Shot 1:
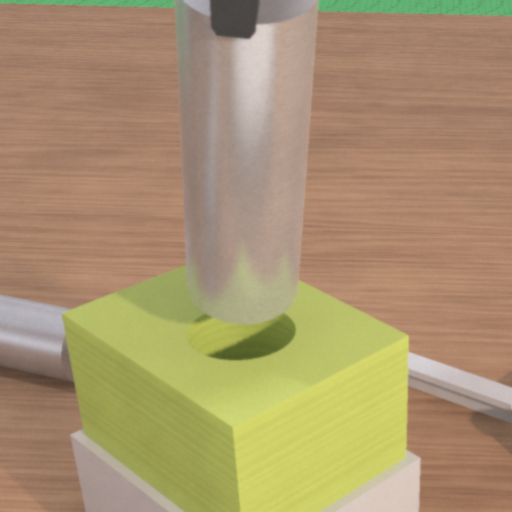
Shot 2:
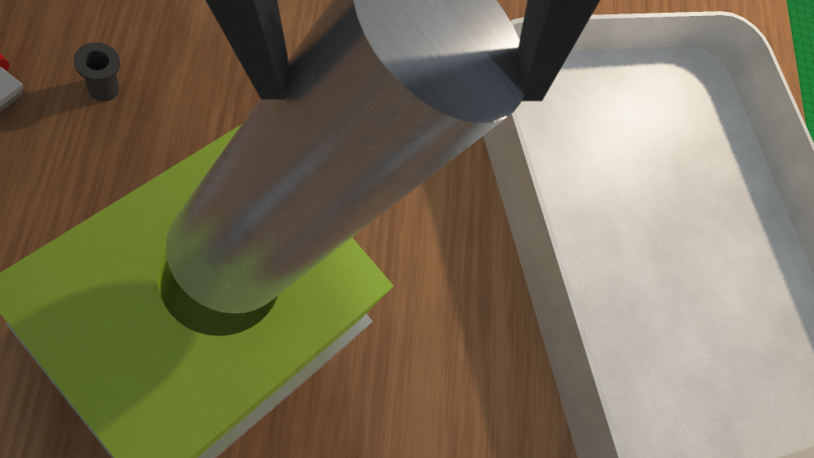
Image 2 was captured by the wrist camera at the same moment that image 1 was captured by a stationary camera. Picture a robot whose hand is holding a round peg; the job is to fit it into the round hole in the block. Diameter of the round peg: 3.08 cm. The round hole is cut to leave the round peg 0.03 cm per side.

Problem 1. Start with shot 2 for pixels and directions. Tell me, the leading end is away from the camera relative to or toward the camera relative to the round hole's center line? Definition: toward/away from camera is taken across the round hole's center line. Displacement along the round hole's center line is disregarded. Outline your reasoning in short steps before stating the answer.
Shot 2: leading end at [230, 252], round hole at [221, 277]
Shot 1: leading end at [243, 284], round hole at [241, 331]
Let g be the gap along the axis, d the offset away from shot 2's camera, and s the offset to the right in shot 2
s ≈ 1.5 mm
In shot 2 it looks 6.1 mm out along the axis: 0.27 g + 0.96 d - 0.01 s = 6.1
In shot 1 it looks 13.2 mm out along the axis: 0.86 g - 0.07 d - 0.5 s = 13.2
Solving: g = 16.4 mm, d = 1.8 mm
So: away
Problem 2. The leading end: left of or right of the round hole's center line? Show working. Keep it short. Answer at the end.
Leading end at [230, 252], round hole at [221, 277]
Gap along the axis ≈ 16.3 mm
Pushed straight in, it lands at [227, 271]
Its miss has a component of 5.8 px right
Scale that way ≈ 3.89 px/mm
Offset = 5.8 / 3.89 = 1.5 mm
So: right
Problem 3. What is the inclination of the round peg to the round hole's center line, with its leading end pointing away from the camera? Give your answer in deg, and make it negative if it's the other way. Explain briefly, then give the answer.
Leading end at [230, 252]
50 mm back along its center line: [321, 158]
If it were straight, that would be at [242, 166]
The difference has a component of 25.2 px away from the camera
At about 4.91 px/mm, that's 25.2 / 4.91 = 5.1 mm
Its upper end leans asin(5.1 / 50) = 6° that way, so its leading end points toward the camera
So: -6
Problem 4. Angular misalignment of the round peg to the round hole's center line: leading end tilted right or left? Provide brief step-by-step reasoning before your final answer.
Leading end at [230, 252]
50 mm back along its center line: [321, 158]
If it were straight, that would be at [242, 166]
The difference has a component of 79.2 px right
At about 5.53 px/mm, that's 79.2 / 5.53 = 14.3 mm
Its upper end leans asin(14.3 / 50) = 17° that way, so its leading end points left
So: left
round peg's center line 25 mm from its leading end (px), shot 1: [243, 216]
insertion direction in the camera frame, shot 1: [-0.02, 0.83, 0.55]
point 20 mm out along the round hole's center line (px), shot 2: [223, 254]
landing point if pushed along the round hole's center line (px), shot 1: [246, 334]
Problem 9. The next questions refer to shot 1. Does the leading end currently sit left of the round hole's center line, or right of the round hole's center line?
right
